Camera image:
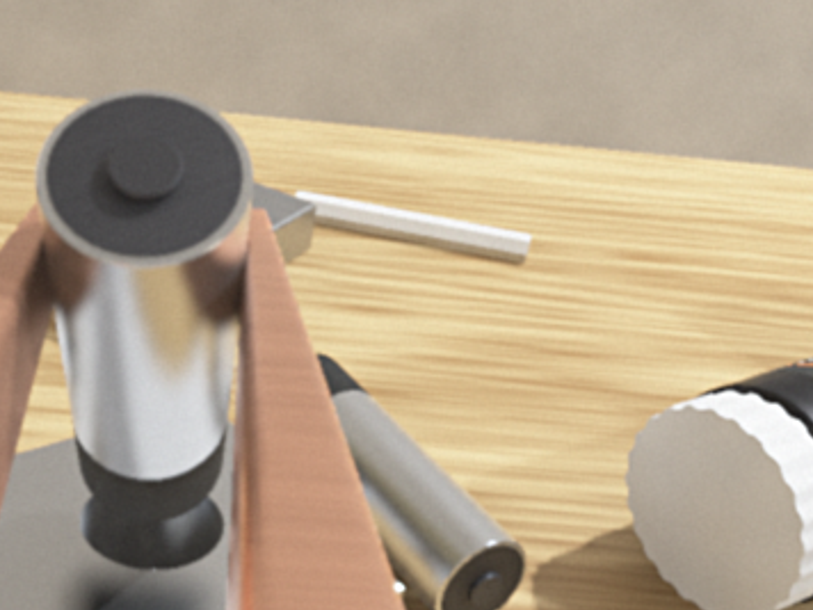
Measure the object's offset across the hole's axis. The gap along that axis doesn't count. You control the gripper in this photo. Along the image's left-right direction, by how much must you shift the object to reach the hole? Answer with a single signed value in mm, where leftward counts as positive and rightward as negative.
-0.8 mm

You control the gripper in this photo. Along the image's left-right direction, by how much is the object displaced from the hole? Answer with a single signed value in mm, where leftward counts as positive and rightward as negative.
+0.8 mm

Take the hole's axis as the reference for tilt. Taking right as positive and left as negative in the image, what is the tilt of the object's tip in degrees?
2°

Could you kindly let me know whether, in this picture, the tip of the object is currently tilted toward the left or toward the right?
The tip is tilted toward the right.

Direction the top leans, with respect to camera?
Toward the camera.

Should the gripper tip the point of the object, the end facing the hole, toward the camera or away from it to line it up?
Toward the camera

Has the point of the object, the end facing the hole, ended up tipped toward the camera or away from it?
Away from it
